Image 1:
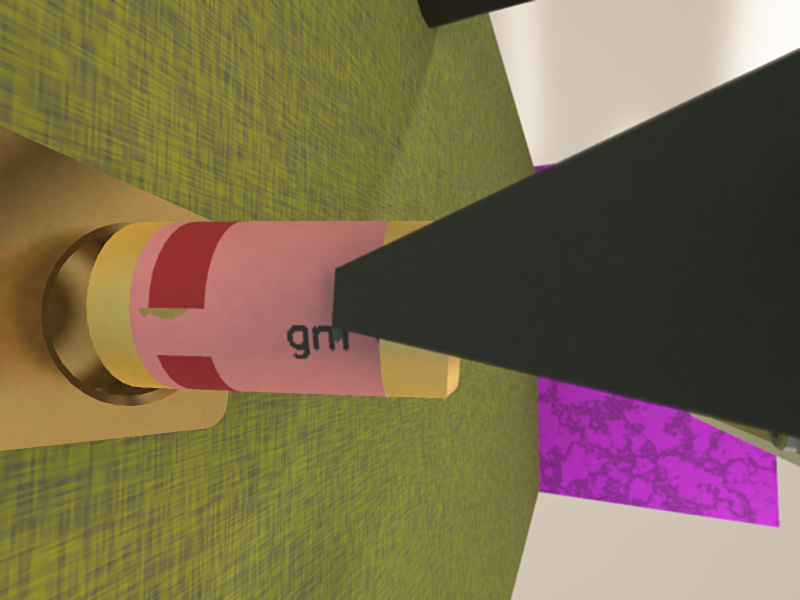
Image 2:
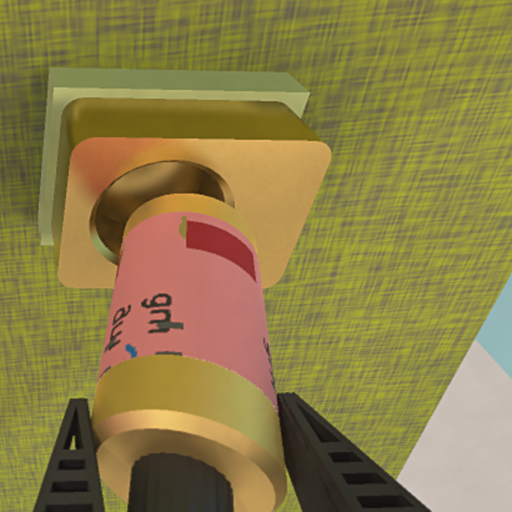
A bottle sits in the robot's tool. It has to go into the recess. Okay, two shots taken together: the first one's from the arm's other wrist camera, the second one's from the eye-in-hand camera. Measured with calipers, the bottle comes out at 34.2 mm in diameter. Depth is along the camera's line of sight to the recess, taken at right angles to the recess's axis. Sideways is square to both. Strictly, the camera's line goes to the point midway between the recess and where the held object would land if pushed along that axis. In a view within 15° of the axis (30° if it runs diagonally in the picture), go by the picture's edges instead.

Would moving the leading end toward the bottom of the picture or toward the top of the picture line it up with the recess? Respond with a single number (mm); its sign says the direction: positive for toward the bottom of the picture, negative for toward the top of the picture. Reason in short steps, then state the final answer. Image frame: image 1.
Leading end at x=144, y=304, recess at x=146, y=313
Gap along the axis ≈ 6.9 mm
Pushed straight in, it lands at x=122, y=305
Its miss has a component of 9.0 px toward the top of the picture
Scale that way ≈ 4.48 px/mm
Offset = 9.0 / 4.48 = 2.0 mm
=> 2.0

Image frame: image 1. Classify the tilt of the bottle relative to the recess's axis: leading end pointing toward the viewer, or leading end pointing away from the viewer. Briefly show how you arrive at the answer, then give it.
If it were straight, the bottle would be seen about 36° from end-on
It's seen about 54° from end-on
Its tail end leans 54 - 36 = 18° away from the viewer, so its leading end points toward the viewer
=> toward

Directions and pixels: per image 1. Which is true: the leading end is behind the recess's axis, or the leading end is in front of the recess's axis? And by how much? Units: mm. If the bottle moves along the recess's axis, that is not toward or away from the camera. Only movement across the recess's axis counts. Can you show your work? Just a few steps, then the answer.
Image 1: leading end at x=144, y=304, recess at x=146, y=313
Image 2: leading end at x=187, y=239, recess at x=161, y=220
Let g be the gap along the axis, d the offset away from image 1's camera, and s the offset downward in image 1
s ≈ -2.0 mm
In image 1 it looks -0.3 mm out along the axis: 0.59 g + 0.81 d + 0.01 s = -0.3
In image 2 it looks 7.2 mm out along the axis: 0.68 g - 0.2 d - 0.7 s = 7.2
Solving: g = 6.9 mm, d = -5.4 mm
=> 5.4 mm in front
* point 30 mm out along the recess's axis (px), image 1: x=248, y=311
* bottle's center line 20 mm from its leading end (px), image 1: x=235, y=306
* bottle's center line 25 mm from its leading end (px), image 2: x=185, y=308
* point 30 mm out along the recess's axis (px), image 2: x=194, y=301
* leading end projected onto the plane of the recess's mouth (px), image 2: x=180, y=223

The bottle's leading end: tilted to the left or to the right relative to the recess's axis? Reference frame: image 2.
right

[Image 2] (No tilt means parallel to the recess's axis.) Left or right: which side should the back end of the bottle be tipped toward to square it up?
Right
